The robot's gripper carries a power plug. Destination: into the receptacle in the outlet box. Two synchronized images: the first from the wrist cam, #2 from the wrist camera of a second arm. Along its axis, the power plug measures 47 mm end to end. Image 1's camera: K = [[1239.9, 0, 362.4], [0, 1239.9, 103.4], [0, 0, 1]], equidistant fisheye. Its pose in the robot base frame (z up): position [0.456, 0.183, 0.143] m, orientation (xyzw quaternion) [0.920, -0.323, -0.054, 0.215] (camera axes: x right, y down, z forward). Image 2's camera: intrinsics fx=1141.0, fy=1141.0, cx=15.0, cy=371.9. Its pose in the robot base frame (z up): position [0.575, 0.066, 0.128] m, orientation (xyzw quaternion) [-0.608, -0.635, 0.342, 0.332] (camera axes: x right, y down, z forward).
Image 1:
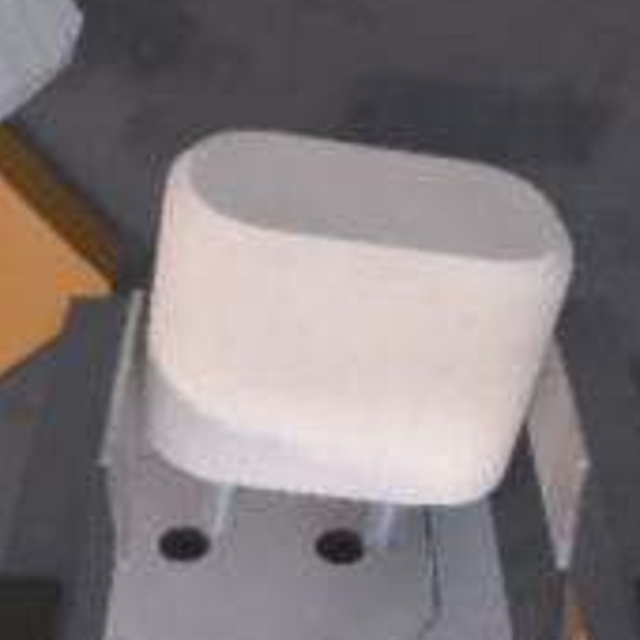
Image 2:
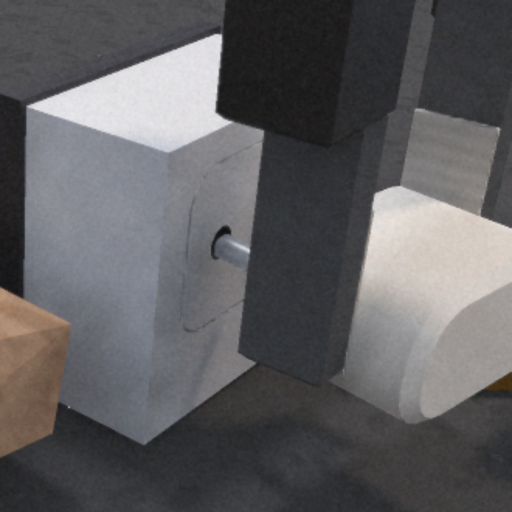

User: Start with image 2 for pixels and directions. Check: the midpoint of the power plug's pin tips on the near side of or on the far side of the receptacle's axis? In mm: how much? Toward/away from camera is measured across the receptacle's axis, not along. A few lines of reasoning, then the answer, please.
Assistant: Image 2: tip at (257, 230), receptacle at (249, 225)
Image 1: tip at (299, 534), receptacle at (262, 546)
Let g be the gap along the axis, d the offset away from image 2's camera, and s the offset downward in image 2
s ≈ 0.3 mm
In image 2 it looks 1.5 mm out along the axis: 0.9 g + 0.44 d = 1.5
In image 1 it looks 4.4 mm across the axis (right is positive): -0.86 d + 0.51 s = 4.4
Solving: g = 4.1 mm, d = -4.9 mm
Final answer: near side, 4.9 mm

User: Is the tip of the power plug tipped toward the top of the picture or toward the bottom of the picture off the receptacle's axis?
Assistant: up

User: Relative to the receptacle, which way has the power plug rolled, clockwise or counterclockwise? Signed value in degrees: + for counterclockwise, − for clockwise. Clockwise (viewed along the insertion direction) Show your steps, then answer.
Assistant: Across its tip, its midline runs from (256, 240) to (258, 219)
Matched to the receptacle, that would run from (256, 240) to (258, 219)
So it's rolled about 0°
Final answer: 0

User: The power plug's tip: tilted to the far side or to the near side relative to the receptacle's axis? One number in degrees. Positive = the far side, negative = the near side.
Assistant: 8
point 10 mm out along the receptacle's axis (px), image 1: (260, 486)
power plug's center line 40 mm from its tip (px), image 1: (362, 254)
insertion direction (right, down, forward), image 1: [-0.03, 0.90, 0.43]
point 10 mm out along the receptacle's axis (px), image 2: (297, 242)
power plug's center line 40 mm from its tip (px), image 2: (453, 319)
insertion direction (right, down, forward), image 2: [-0.74, -0.37, 0.56]
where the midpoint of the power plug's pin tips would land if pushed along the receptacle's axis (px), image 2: (237, 223)
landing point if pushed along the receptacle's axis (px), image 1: (299, 558)

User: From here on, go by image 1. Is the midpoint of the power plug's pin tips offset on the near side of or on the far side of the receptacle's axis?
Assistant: near side

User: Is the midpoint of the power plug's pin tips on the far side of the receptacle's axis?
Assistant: no
